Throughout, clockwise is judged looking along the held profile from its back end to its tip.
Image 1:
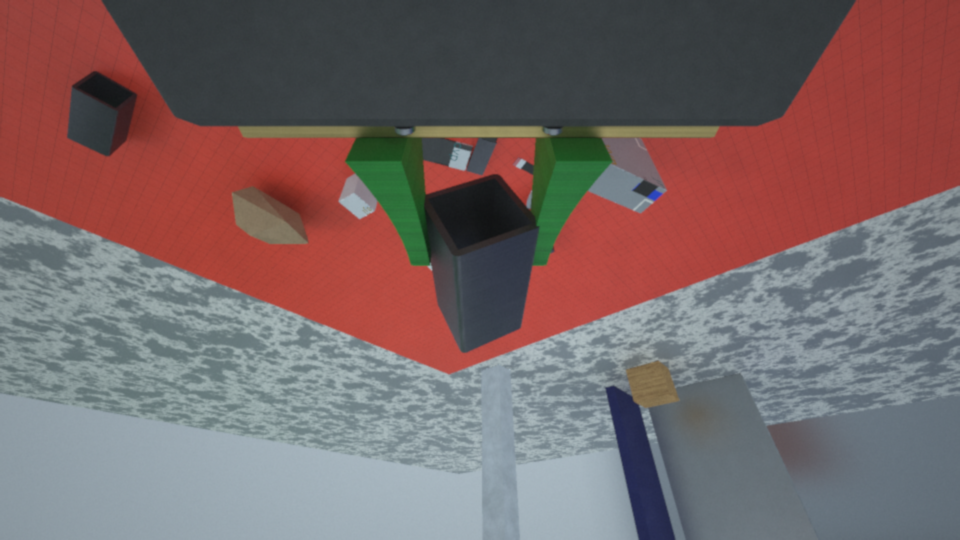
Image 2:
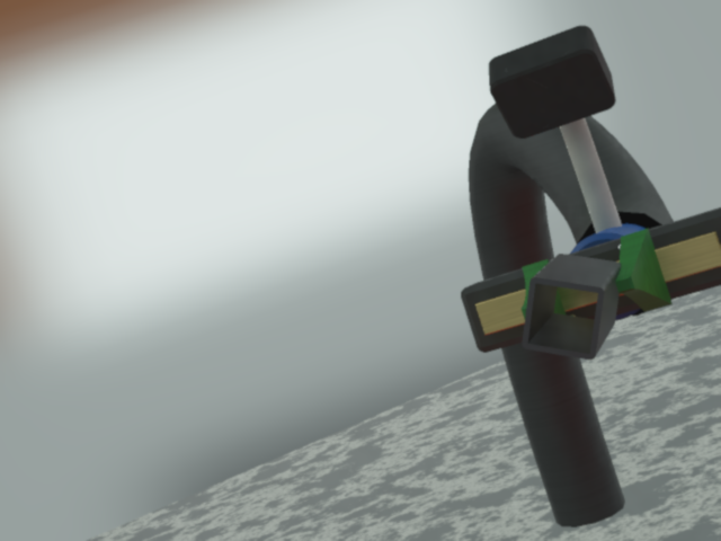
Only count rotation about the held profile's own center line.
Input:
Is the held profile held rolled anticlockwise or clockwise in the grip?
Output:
anticlockwise
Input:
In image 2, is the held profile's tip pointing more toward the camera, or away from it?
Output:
toward
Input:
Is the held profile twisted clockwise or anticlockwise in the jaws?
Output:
anticlockwise
